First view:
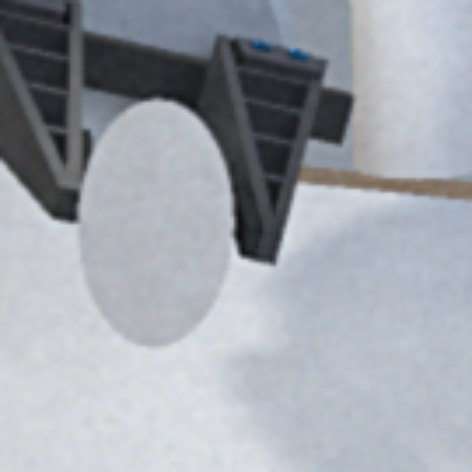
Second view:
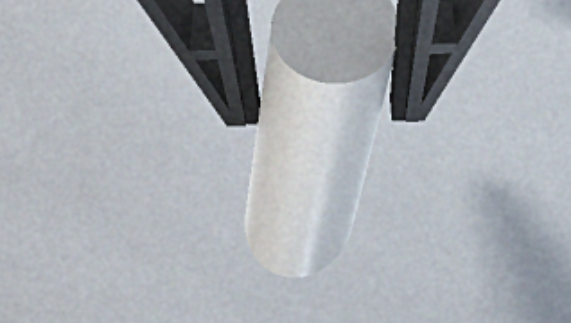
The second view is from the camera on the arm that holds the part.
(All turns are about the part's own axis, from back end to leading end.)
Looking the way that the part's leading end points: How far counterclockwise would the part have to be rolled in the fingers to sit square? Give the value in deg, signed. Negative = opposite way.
11
